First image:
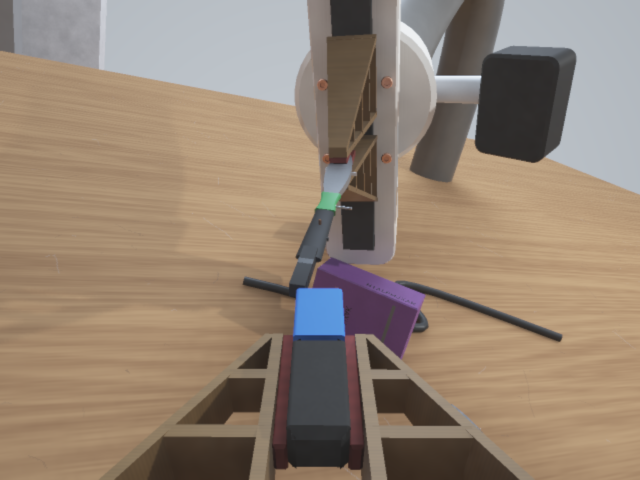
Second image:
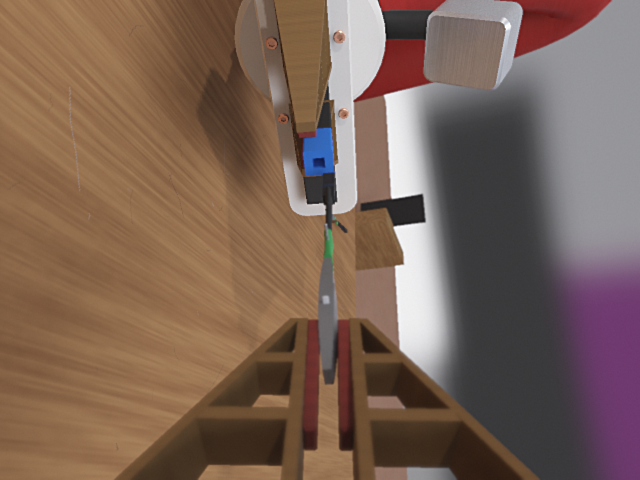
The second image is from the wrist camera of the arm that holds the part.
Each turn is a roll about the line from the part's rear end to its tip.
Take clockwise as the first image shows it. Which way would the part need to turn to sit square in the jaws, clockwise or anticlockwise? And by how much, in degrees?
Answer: anticlockwise, 7°

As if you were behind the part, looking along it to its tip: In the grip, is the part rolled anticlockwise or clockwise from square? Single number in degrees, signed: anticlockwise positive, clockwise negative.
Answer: 7
